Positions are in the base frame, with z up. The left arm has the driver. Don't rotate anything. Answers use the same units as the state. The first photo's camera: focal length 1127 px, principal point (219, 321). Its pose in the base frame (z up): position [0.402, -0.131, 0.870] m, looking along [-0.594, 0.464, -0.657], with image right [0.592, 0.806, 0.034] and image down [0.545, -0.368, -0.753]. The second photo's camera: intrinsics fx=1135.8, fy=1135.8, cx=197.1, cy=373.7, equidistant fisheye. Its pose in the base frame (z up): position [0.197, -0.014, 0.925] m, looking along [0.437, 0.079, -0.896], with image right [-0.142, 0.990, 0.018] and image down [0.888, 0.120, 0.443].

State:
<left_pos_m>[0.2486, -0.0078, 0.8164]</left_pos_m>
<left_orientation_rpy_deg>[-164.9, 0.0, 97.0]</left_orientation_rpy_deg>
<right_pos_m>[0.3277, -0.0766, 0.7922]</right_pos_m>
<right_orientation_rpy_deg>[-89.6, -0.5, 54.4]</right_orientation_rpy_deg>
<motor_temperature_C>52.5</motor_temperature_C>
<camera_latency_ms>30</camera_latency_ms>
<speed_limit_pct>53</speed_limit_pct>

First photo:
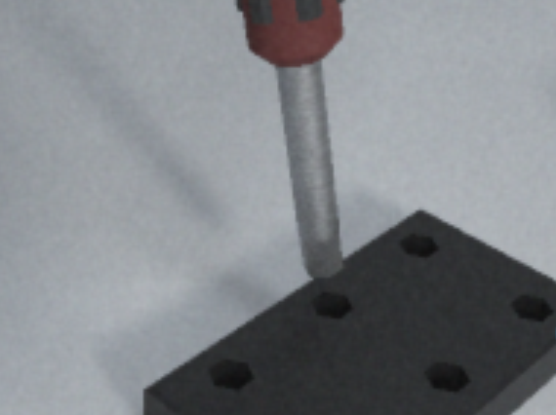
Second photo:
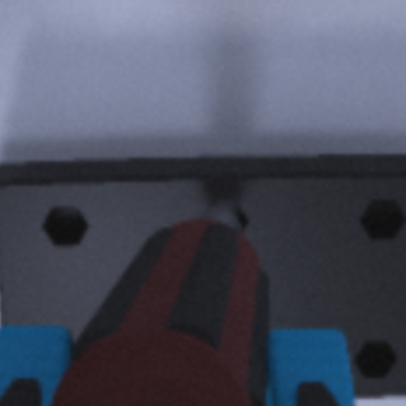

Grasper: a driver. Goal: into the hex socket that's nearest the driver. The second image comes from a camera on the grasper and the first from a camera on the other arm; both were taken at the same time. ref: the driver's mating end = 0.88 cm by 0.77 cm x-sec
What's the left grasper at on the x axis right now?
0.2486

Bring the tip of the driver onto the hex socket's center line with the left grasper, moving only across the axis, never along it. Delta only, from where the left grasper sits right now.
[0.0021, 0.0018, 0.0000]

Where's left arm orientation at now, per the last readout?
[-164.9, 0.0, 97.0]

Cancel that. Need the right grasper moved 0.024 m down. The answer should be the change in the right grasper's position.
[0.0000, 0.0000, -0.0240]
